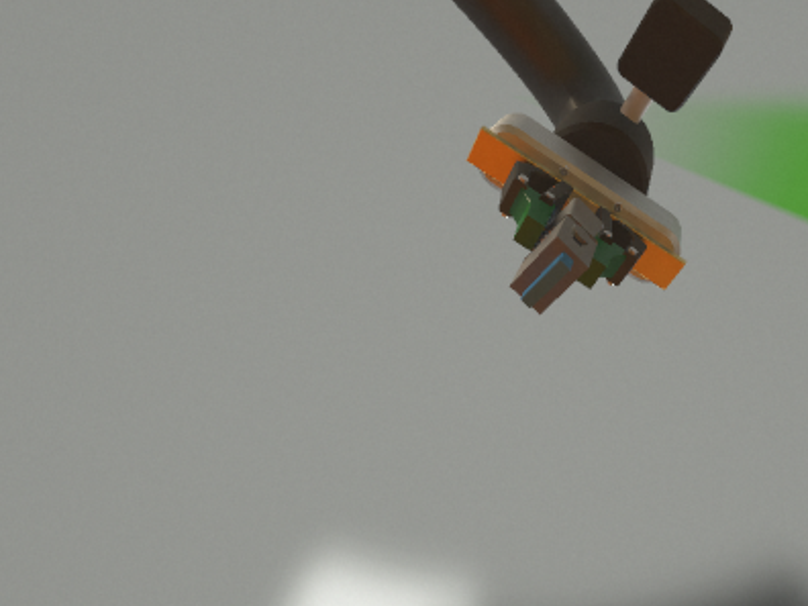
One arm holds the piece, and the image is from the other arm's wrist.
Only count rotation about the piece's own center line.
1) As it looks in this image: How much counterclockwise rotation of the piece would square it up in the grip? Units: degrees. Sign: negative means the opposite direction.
12
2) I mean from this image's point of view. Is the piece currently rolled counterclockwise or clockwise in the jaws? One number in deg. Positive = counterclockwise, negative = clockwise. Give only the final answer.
-12
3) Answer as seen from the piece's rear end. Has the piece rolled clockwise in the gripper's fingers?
no
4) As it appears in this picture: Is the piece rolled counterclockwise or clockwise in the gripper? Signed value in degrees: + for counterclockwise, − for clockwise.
-12
